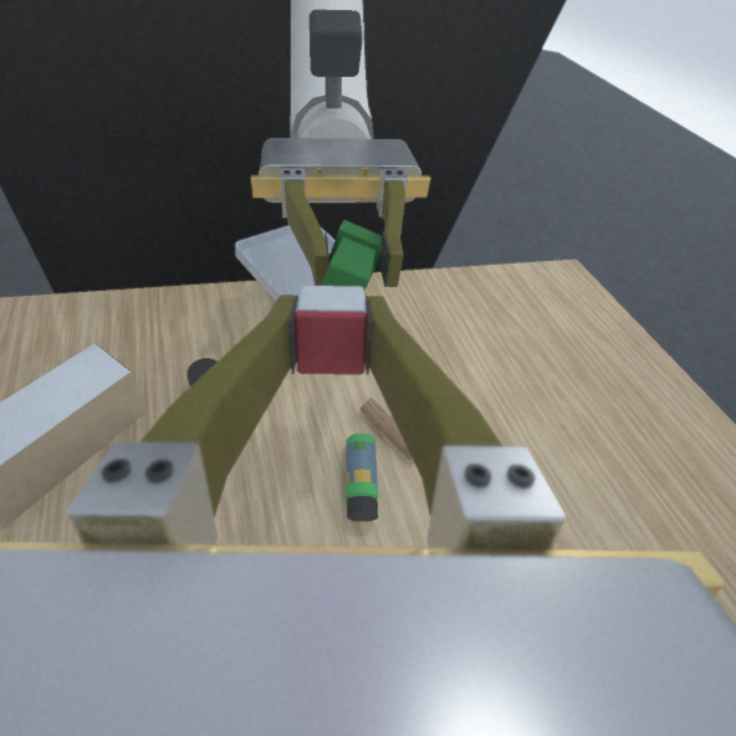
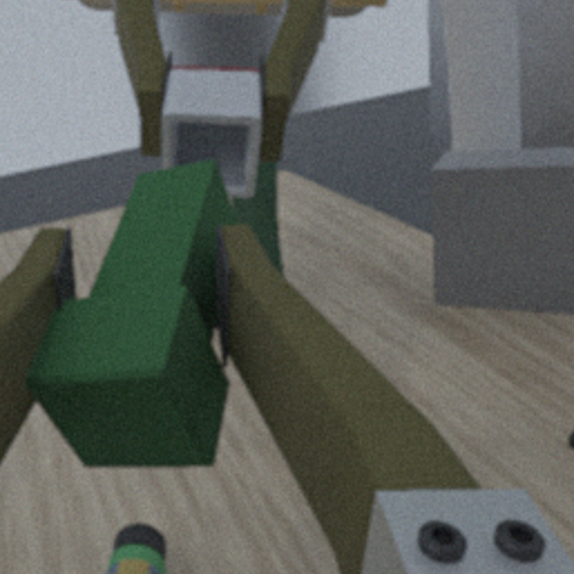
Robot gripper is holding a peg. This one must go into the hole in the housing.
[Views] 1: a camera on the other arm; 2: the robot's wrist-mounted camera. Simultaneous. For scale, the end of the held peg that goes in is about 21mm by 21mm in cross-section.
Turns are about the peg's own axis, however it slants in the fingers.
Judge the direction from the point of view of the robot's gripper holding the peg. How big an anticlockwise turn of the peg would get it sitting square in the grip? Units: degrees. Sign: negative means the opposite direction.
-20.0
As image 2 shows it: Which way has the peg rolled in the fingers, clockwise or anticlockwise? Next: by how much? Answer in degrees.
anticlockwise, 20.0°
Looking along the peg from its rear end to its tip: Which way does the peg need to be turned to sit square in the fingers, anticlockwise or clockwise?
clockwise
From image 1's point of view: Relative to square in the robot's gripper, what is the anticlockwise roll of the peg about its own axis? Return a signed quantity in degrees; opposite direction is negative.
-20.0
